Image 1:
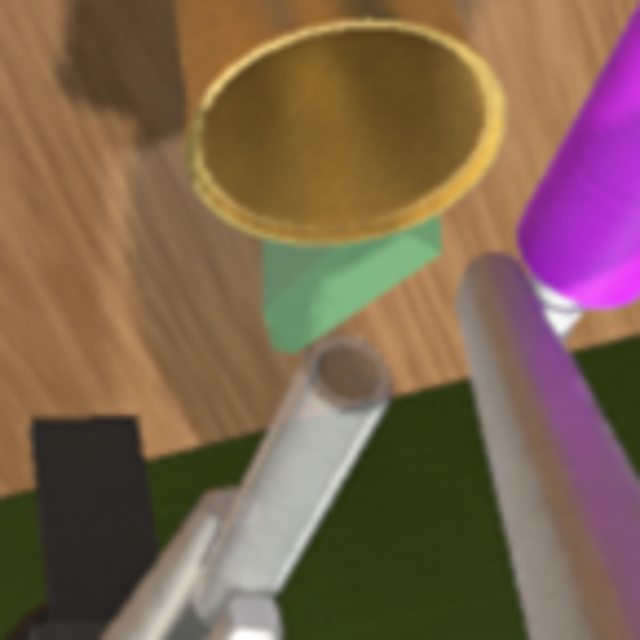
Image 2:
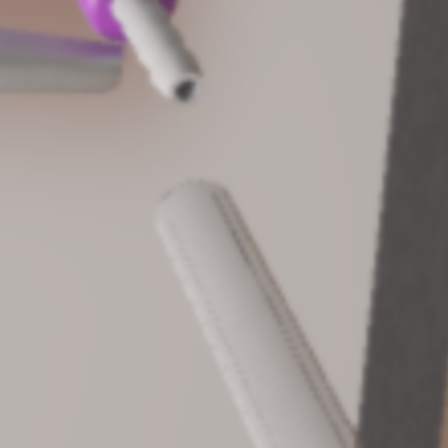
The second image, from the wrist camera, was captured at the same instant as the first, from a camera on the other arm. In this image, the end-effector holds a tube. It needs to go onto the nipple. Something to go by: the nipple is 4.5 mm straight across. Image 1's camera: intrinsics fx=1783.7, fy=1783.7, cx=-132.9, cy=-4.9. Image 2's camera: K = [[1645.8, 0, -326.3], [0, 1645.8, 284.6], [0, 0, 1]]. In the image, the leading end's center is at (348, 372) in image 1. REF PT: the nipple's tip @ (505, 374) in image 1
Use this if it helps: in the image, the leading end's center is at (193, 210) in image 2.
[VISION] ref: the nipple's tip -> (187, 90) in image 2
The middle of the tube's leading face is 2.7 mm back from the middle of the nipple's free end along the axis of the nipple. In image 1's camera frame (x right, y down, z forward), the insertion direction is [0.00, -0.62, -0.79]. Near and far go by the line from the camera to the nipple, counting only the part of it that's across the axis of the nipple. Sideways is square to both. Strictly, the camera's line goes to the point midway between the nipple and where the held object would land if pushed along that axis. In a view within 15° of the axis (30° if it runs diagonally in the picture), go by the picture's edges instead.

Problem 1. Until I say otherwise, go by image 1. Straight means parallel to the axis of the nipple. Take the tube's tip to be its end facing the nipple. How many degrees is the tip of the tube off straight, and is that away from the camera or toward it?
2°, away from the camera
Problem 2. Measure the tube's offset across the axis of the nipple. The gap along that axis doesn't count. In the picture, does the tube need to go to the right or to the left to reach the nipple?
It needs to go to the right.
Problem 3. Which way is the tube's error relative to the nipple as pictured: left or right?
Left
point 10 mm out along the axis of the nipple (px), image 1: (471, 429)
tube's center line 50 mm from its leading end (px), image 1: (228, 600)
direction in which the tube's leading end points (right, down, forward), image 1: [0.03, -0.63, -0.78]
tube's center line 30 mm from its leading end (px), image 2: (295, 418)
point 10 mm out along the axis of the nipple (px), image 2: (219, 144)
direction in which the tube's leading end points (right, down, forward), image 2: [-0.02, -0.59, 0.80]
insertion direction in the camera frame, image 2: [-0.03, -0.57, 0.82]
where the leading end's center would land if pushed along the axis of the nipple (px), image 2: (185, 195)
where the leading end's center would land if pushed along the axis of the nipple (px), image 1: (355, 357)
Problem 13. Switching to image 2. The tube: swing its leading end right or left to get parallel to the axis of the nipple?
left
